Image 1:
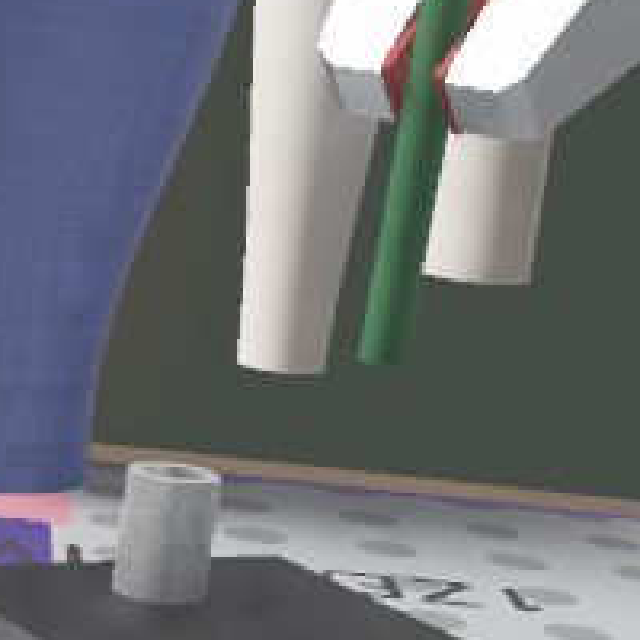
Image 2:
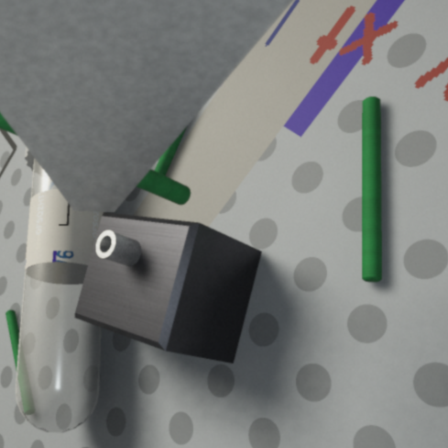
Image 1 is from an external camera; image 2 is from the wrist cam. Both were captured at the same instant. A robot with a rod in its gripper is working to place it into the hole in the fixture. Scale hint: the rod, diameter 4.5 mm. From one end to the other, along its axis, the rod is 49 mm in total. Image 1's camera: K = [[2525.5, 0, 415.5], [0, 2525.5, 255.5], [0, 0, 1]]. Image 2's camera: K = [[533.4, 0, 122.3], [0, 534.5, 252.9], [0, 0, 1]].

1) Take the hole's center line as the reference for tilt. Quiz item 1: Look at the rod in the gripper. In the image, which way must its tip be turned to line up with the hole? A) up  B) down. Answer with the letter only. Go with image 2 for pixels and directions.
B
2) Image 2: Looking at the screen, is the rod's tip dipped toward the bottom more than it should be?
No
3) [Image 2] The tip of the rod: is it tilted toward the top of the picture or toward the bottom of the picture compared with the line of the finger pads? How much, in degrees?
2° up
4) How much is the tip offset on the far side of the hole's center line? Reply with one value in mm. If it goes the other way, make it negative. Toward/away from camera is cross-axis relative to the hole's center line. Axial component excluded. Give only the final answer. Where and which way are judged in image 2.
-26.8
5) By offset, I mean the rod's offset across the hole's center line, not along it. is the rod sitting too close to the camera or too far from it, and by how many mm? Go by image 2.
too close to the camera, 26.8 mm
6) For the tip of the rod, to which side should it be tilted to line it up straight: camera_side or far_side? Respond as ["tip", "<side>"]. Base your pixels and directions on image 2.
["tip", "camera_side"]
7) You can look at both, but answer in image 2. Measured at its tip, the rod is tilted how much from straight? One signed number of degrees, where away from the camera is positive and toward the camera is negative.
+2°
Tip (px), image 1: [381, 367]
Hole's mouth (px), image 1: [174, 472]
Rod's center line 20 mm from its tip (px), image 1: [419, 153]
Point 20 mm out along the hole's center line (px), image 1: [207, 228]
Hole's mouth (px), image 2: [105, 244]
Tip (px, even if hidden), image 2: [184, 196]
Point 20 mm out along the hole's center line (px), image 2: [45, 223]
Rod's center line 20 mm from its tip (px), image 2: [119, 167]
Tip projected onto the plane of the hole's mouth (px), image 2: [202, 205]
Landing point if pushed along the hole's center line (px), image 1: [371, 437]
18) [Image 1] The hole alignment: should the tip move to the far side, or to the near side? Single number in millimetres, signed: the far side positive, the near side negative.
-27.8
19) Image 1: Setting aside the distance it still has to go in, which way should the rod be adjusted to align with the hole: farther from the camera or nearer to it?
Nearer
